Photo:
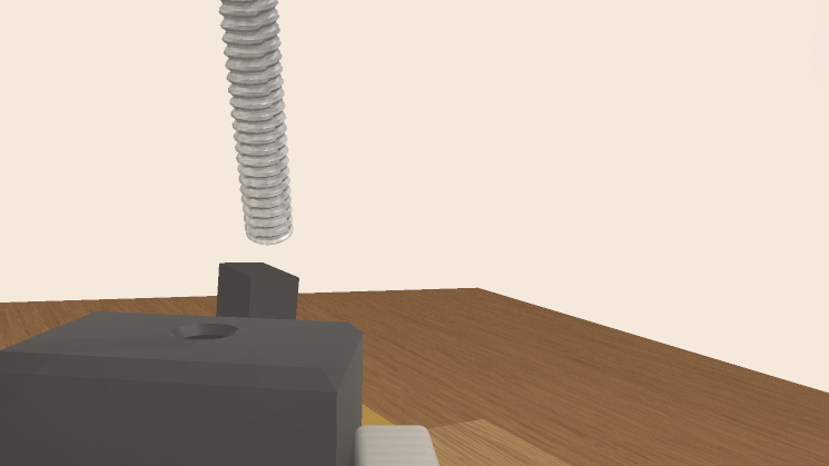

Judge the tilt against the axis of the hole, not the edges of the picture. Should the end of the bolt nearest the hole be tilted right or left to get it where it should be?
left
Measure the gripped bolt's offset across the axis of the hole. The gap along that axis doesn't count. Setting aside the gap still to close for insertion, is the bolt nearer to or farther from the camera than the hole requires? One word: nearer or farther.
nearer
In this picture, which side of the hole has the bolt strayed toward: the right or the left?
It has strayed toward the right.
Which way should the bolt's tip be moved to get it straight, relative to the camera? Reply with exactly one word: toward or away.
toward
